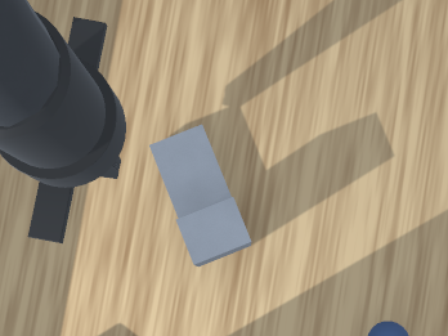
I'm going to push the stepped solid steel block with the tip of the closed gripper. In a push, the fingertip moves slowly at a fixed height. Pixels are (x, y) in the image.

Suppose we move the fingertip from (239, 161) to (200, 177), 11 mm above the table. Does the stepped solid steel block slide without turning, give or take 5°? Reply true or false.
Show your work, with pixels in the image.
In the image, it goes mostly left.
The center of mass is at (207, 213).
The push's line passes above the center of mass.
Pushing left, above the center of mass, turns it counterclockwise.
Answer: false
